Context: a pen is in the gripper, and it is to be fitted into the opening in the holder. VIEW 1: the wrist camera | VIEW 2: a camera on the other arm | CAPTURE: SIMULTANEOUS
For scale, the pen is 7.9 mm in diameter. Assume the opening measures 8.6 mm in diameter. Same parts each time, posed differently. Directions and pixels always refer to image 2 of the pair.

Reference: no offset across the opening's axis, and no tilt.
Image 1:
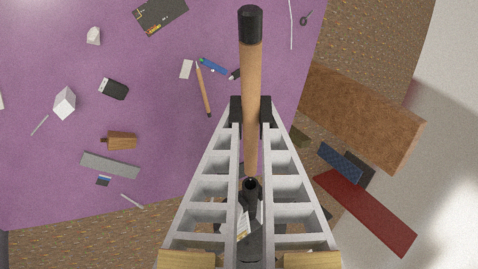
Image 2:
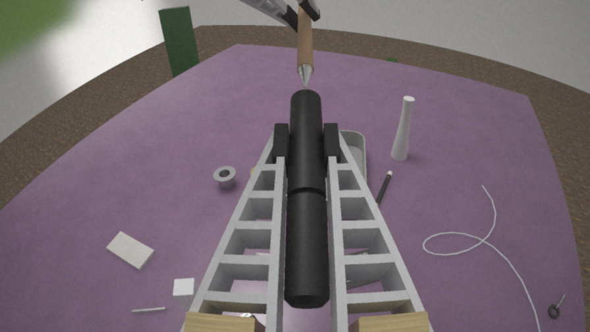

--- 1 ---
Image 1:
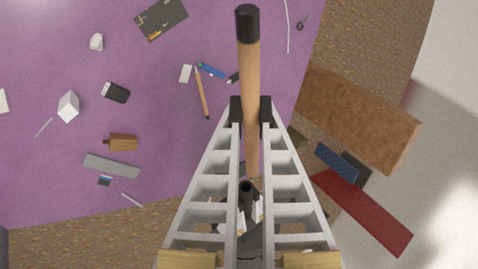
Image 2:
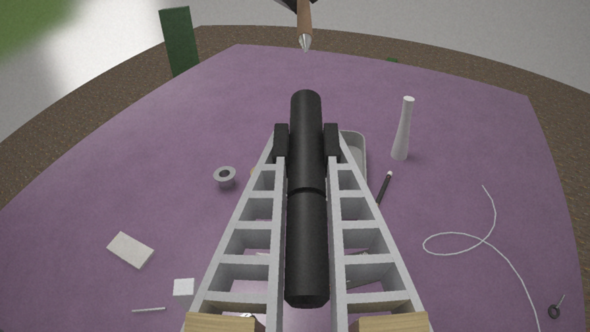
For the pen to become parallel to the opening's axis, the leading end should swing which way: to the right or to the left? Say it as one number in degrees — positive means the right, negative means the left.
-1

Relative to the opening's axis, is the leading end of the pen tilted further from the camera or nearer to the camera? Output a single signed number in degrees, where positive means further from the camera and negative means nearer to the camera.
-2
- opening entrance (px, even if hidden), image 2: (305, 100)
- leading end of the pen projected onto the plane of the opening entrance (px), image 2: (306, 86)
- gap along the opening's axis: 25 mm

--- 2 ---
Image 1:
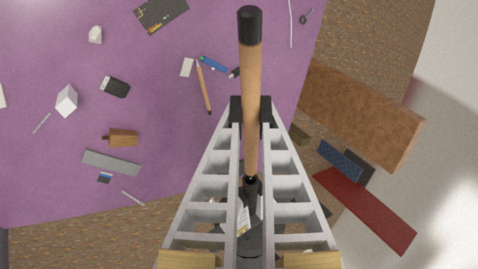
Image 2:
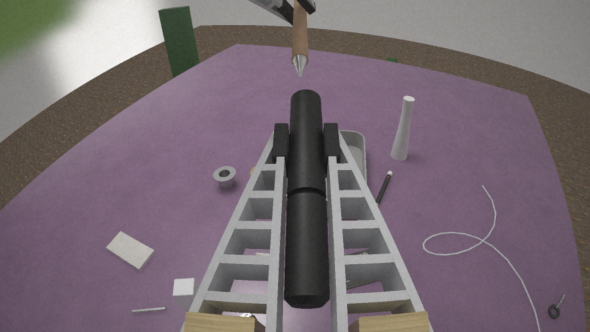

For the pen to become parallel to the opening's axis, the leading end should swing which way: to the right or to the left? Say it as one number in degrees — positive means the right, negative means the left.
0

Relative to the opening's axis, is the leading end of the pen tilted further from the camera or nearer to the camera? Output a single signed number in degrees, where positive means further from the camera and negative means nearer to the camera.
0
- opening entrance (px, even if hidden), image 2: (305, 100)
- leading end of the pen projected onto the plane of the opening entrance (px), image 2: (299, 93)
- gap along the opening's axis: 11 mm

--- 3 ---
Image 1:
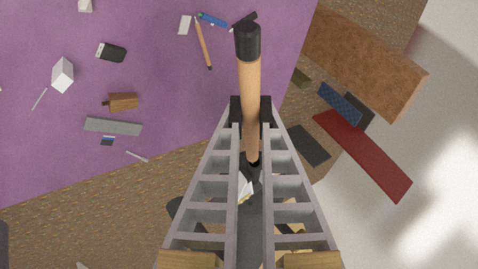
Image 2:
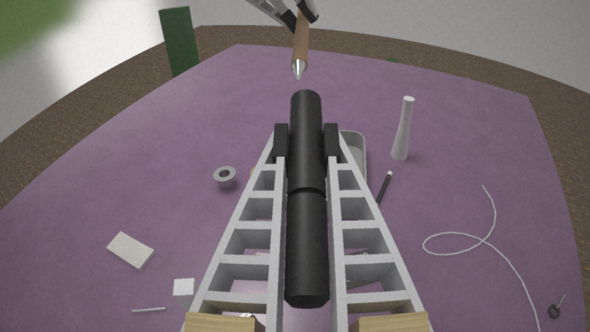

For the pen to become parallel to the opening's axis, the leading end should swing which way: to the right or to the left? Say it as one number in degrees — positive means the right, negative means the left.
2

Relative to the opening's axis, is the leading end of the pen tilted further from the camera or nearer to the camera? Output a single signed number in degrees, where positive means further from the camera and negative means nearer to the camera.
-4
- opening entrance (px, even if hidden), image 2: (305, 100)
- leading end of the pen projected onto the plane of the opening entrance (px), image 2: (297, 97)
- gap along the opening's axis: 11 mm

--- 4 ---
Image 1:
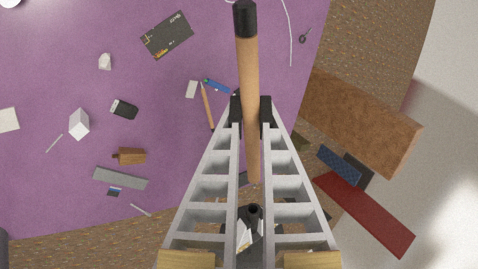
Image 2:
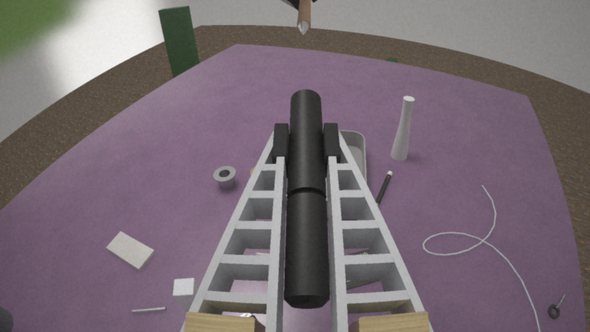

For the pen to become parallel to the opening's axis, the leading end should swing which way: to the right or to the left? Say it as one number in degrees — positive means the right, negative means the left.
1

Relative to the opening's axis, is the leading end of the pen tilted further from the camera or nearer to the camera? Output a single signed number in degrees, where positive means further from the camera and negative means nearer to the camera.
-6
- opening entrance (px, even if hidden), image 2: (305, 100)
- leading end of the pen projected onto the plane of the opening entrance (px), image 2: (303, 97)
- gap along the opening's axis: 53 mm
